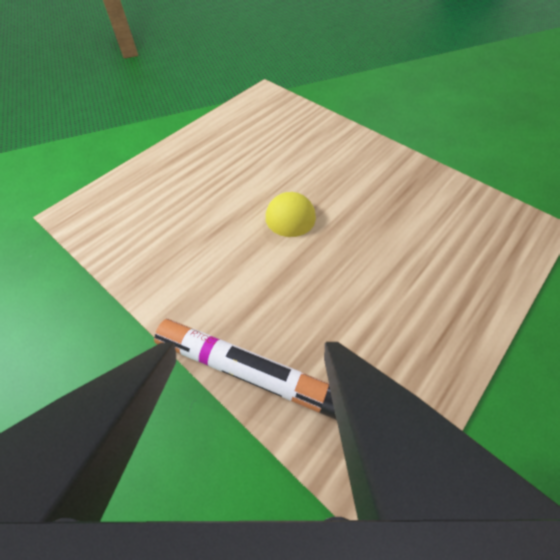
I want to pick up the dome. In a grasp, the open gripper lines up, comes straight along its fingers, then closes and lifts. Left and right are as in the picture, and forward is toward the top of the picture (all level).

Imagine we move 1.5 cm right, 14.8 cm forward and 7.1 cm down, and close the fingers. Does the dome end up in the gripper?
No

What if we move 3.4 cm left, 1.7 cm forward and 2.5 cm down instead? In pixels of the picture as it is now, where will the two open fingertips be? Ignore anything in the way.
(116, 334) and (233, 333)

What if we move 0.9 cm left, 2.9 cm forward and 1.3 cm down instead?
(174, 295) and (294, 294)
